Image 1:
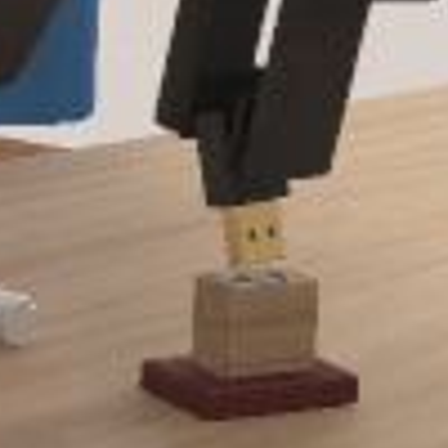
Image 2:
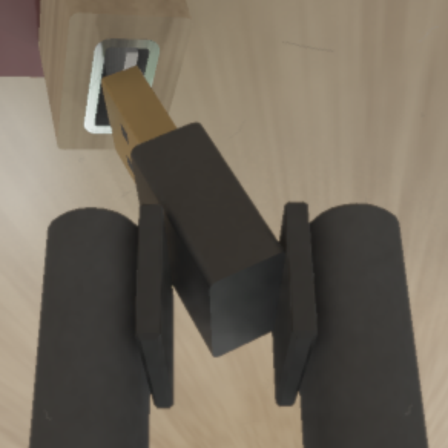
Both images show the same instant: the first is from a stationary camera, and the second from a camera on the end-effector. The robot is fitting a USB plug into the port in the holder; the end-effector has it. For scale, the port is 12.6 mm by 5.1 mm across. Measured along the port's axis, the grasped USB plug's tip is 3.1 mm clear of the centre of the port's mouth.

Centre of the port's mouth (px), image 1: [257, 278]
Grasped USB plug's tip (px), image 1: [257, 263]
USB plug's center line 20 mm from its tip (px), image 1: [243, 161]
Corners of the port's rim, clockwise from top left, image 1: [222, 278], [277, 273], [291, 279], [235, 283]
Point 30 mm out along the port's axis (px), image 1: [264, 127]
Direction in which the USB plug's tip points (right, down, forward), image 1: [0.14, 0.99, 0.08]
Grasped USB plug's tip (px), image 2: [125, 109]
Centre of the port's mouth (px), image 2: [120, 89]
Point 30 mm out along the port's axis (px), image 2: [173, 307]
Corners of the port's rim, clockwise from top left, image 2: [105, 46], [150, 48], [133, 126], [93, 126]
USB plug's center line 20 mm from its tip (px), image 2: [201, 235]
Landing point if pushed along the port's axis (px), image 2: [120, 89]
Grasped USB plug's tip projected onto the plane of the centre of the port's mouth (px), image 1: [257, 278]

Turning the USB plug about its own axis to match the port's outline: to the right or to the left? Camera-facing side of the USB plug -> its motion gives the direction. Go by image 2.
Right

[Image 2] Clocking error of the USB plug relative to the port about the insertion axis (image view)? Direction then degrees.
CCW 15 deg

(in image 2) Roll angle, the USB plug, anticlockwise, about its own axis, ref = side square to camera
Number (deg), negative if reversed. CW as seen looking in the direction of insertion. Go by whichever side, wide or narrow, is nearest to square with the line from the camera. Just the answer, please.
-15

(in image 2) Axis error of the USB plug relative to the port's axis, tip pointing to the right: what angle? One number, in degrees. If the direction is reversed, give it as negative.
-14

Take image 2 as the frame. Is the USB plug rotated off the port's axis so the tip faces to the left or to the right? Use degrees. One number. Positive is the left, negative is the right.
14

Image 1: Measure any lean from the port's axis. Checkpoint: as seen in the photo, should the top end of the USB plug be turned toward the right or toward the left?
right

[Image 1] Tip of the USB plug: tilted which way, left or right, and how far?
11° to the right
